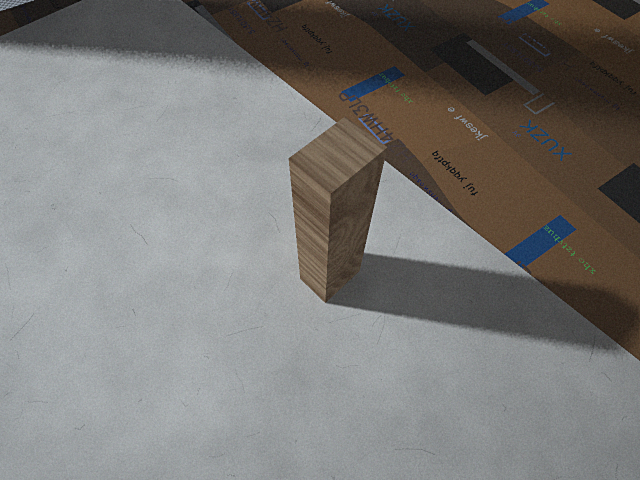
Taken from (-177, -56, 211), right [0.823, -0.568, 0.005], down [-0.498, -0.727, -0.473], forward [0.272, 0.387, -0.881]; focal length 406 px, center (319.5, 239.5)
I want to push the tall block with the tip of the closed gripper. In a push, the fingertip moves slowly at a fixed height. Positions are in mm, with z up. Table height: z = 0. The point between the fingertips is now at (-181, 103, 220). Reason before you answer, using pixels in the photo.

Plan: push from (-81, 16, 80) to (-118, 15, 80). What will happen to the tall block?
Center of mass: (333, 229)
Path: (407, 147) to (338, 191)
The push is 80 mm up, and the edge of the base is 14 mm past the center of mass.
Tipping takes table friction over about 0.2, and most tables have more.
Answer: It starts to tip over.
